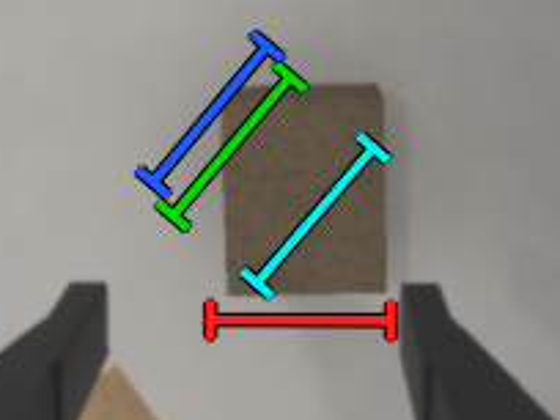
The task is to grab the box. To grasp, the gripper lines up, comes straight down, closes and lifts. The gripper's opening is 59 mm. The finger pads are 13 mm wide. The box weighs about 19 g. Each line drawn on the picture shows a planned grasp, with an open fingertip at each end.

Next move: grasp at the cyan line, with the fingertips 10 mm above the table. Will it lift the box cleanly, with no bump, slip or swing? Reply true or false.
false
